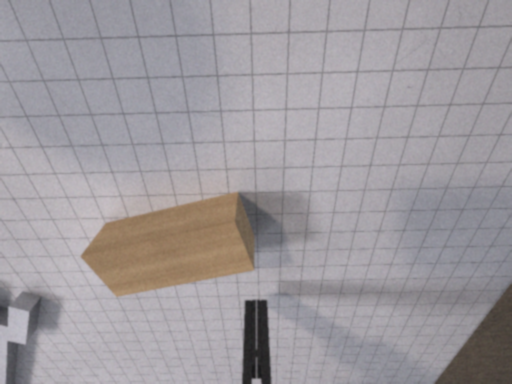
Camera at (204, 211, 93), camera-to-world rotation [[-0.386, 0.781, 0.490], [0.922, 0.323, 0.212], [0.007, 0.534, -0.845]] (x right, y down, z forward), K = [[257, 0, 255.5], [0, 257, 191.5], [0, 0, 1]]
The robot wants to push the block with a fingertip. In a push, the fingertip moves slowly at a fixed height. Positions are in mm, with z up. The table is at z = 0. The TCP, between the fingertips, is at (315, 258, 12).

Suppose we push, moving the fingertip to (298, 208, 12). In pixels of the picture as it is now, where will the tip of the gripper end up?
(166, 258)

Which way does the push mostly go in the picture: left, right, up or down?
left

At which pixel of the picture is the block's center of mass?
(175, 245)

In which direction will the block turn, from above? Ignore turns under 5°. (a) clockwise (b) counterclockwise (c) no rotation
a

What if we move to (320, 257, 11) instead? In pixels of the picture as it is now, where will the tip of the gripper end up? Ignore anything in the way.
(250, 310)

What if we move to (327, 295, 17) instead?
(309, 343)

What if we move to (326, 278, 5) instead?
(280, 314)

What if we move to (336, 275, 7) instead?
(268, 326)

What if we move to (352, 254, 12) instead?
(224, 340)
